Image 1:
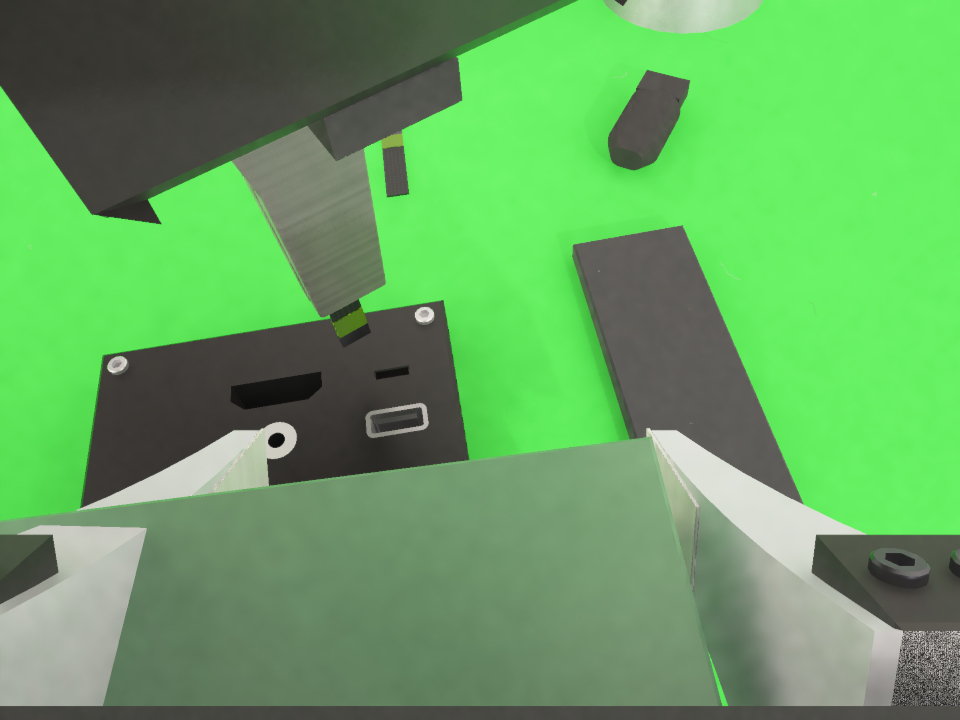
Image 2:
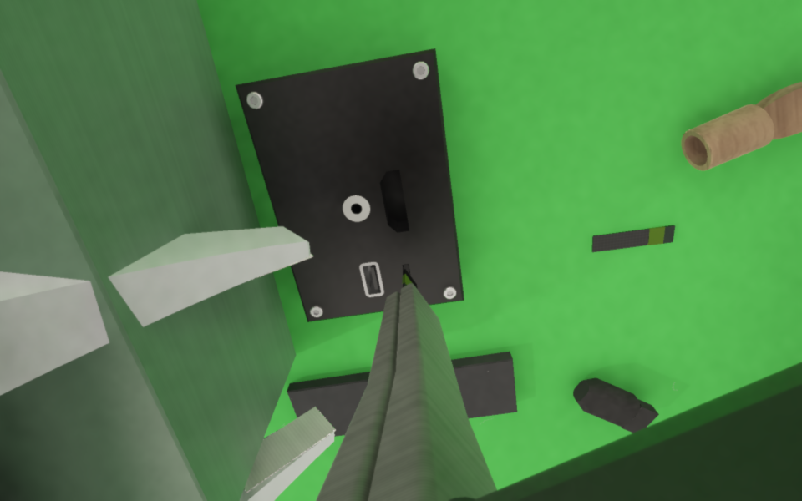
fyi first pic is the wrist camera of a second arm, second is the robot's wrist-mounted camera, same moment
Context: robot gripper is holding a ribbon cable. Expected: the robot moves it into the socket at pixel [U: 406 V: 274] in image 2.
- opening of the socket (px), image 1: (391, 372)
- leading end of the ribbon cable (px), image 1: (356, 338)
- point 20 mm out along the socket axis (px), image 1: (377, 326)
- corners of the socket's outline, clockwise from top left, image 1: (375, 371), (408, 366), (408, 373), (375, 378)
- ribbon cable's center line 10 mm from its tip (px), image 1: (346, 313)
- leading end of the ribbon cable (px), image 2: (409, 277)
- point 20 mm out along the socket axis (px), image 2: (407, 301)
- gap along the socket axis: 14.2 mm
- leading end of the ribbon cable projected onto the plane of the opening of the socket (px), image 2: (409, 260)
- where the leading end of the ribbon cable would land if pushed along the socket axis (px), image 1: (367, 370)
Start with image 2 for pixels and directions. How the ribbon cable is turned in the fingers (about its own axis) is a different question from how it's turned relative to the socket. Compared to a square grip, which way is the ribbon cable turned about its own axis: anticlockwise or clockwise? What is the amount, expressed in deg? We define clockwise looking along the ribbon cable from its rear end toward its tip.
0.0°
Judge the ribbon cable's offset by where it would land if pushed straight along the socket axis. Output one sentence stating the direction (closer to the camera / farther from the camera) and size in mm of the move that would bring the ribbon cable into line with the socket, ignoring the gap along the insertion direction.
Move it 6.1 mm farther from the camera.
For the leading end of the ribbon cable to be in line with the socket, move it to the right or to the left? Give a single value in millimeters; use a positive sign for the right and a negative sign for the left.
-1.0
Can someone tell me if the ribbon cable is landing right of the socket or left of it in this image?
It's landing right of it.
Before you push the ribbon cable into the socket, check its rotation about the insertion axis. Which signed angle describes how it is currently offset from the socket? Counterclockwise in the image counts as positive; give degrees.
+24.5°
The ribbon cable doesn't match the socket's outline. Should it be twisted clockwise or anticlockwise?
clockwise
